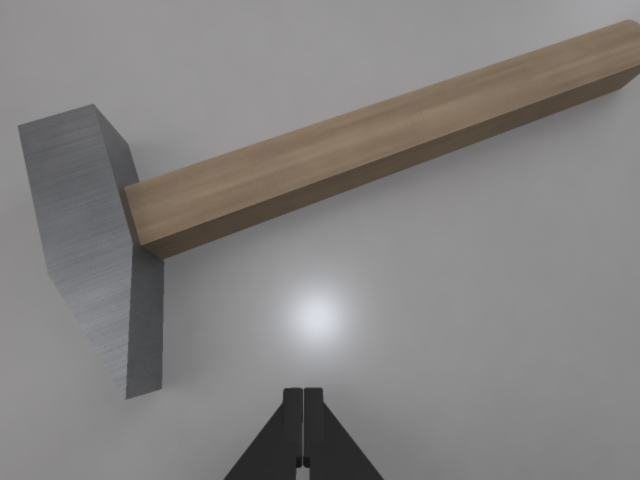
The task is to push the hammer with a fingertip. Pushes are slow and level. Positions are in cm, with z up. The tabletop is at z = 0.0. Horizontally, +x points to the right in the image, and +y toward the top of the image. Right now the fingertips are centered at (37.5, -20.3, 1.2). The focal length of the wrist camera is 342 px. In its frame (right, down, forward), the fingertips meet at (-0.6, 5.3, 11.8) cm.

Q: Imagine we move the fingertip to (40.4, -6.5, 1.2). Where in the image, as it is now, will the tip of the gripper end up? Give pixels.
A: (370, 71)

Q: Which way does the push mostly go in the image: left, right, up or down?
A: up

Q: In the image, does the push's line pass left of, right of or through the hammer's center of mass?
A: Right of it

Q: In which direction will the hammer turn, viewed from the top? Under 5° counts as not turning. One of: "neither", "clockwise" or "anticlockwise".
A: anticlockwise

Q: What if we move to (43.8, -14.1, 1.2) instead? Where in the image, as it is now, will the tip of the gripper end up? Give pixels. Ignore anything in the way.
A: (462, 225)

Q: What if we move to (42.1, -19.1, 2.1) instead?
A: (441, 356)
